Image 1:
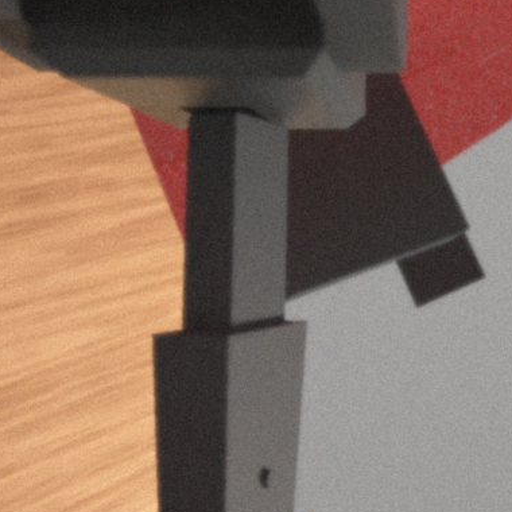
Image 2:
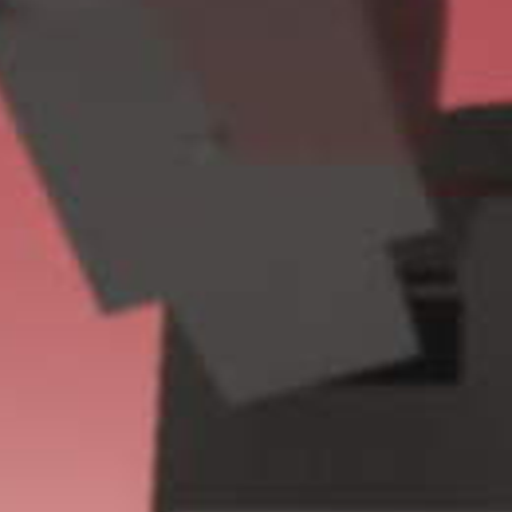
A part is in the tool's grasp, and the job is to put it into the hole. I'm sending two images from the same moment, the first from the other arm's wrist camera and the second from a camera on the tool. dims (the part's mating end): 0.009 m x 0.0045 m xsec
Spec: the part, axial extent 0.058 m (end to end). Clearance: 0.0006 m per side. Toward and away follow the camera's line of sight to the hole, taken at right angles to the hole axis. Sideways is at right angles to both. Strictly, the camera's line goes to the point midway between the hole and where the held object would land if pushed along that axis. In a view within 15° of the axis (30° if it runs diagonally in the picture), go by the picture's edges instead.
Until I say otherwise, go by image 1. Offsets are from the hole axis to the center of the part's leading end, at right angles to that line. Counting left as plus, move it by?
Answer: 1.0 mm

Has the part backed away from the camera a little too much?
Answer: Yes

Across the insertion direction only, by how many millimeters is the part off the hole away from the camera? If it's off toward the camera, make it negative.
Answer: +1.5 mm

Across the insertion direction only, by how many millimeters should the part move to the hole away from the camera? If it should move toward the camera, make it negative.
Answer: -1.5 mm
